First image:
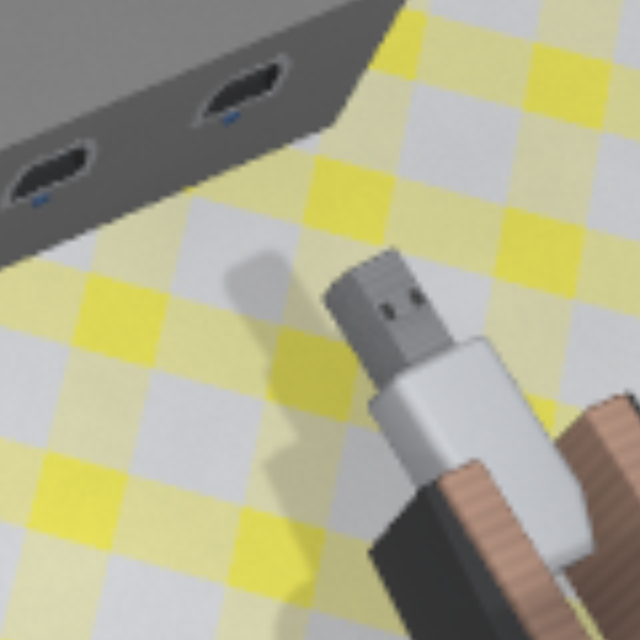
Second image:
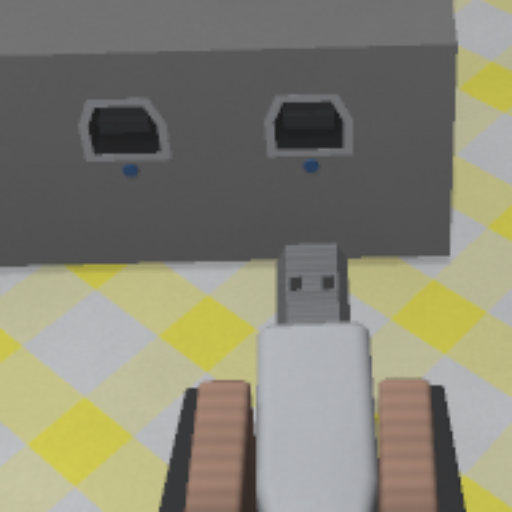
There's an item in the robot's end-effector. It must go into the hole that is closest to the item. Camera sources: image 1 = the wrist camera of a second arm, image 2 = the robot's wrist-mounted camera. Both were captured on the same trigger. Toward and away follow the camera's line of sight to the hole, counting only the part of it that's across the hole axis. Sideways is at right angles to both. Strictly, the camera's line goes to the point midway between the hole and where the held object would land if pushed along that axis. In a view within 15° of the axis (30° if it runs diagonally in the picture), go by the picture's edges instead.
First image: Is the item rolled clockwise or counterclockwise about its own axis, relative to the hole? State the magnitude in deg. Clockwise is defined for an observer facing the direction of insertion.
clockwise, 1°

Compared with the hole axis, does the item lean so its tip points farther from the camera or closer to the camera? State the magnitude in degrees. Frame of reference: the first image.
closer, 4°

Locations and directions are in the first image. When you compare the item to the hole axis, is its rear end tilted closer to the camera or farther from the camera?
farther
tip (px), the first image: [361, 269]
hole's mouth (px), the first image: [244, 89]
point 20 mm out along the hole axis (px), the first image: [340, 245]
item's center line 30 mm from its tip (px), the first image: [519, 522]
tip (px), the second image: [311, 262]
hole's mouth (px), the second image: [308, 125]
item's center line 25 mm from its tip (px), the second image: [317, 460]
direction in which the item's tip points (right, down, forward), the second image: [-0.04, -0.70, 0.72]
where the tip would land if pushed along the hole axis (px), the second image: [314, 126]
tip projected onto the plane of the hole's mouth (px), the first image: [249, 87]

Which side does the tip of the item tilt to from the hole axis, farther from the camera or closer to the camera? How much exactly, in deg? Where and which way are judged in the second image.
closer, 3°

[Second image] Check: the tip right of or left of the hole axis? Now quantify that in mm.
right, 0.7 mm

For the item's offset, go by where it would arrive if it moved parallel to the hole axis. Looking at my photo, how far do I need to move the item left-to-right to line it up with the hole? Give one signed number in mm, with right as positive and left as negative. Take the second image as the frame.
-0.7 mm
